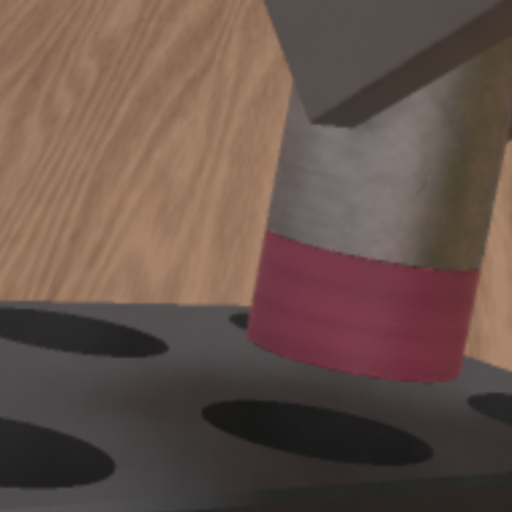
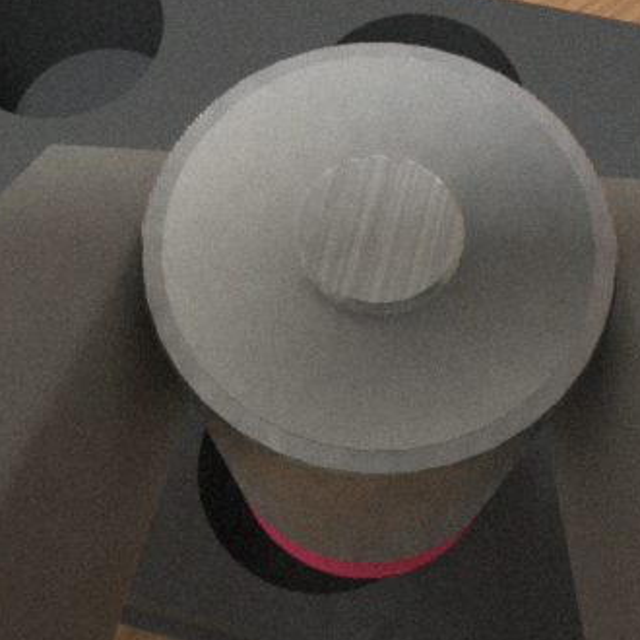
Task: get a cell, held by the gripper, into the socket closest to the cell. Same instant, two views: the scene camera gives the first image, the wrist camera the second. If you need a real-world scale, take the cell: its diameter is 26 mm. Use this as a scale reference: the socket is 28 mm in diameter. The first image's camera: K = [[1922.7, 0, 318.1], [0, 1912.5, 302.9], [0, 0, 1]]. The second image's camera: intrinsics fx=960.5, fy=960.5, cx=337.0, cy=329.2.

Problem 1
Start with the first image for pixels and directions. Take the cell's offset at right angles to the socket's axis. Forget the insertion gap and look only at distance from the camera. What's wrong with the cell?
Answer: Too far from the camera.
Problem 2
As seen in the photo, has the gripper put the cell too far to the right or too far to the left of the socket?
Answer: It has put it too far to the right.
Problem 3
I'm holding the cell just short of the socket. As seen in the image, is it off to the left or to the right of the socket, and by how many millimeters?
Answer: To the right, 2.4 mm
